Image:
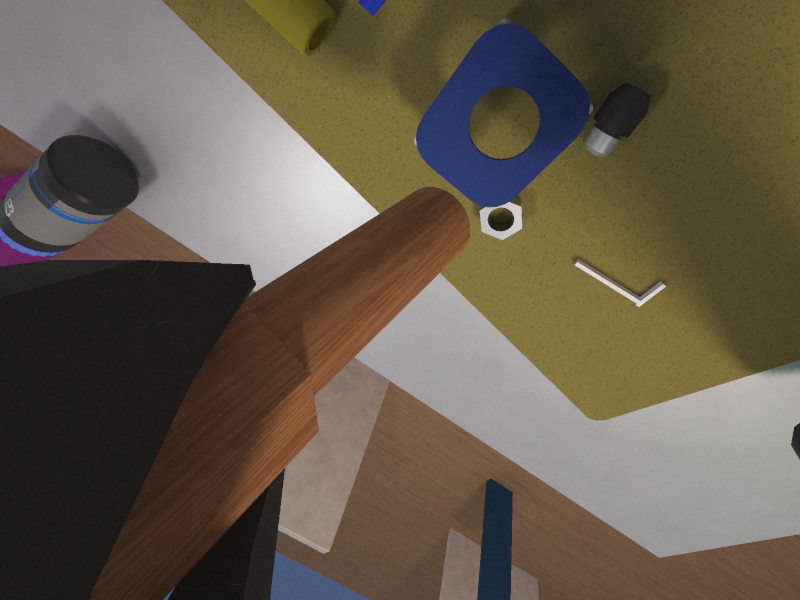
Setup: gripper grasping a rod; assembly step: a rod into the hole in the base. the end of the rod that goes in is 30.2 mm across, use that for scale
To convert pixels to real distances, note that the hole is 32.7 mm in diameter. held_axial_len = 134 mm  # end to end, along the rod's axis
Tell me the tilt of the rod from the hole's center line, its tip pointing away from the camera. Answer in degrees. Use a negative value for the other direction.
-4

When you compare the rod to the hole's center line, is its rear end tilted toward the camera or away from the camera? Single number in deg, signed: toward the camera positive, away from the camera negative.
-4

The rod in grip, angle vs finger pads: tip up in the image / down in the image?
up

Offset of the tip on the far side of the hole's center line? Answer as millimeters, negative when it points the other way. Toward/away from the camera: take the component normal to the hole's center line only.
28

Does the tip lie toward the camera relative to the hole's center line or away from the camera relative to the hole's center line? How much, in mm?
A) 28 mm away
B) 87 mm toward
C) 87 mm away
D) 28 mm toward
A

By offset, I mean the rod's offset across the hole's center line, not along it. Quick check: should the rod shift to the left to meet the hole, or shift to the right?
It should shift to the right.

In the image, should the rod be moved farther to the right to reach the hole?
Yes

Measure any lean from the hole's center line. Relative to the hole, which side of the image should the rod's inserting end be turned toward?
Left

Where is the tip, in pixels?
[435, 224]

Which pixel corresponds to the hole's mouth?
[503, 125]

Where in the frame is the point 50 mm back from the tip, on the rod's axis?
[356, 286]

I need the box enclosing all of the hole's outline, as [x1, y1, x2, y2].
[468, 86, 539, 160]

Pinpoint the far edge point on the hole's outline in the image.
[492, 159]

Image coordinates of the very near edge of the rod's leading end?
[443, 189]

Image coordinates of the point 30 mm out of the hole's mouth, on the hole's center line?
[500, 142]

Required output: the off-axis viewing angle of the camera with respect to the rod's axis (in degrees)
38 degrees

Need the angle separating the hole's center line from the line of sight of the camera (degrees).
13 degrees

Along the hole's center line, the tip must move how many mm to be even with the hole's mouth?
Hard to tell when looking along the axis: probably 53 to 74 mm. A look from the side would settle it.

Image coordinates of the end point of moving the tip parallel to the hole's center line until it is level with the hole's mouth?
[456, 172]

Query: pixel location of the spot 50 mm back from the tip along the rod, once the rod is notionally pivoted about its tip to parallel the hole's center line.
[405, 298]

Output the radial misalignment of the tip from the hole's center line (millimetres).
32 mm
